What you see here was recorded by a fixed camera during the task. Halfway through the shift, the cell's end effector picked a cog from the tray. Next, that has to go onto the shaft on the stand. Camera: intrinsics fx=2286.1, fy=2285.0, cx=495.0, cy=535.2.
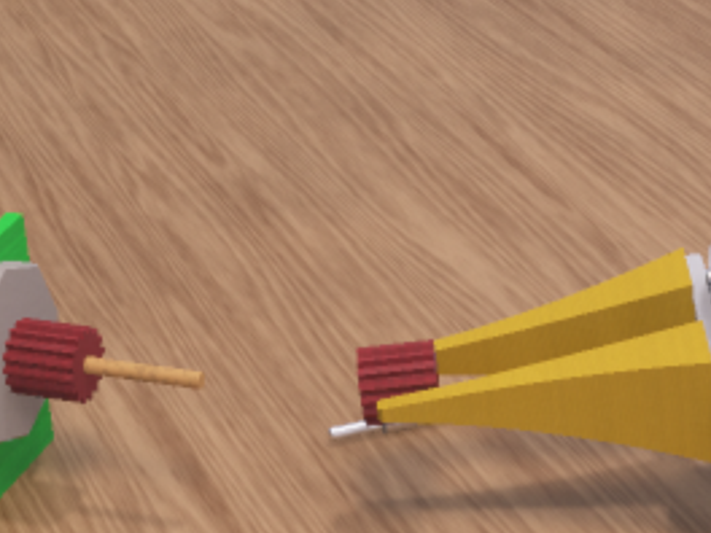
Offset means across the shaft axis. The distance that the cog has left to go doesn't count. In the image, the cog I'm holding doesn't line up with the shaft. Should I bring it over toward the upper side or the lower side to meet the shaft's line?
lower
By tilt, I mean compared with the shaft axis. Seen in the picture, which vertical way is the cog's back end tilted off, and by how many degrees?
Up, 14°
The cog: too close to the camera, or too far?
Too far
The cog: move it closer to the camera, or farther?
Closer
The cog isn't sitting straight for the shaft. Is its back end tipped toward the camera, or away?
Away
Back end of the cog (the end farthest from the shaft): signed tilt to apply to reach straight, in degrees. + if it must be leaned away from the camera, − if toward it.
-14°
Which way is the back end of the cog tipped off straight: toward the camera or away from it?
The back end is tipped away from the camera.
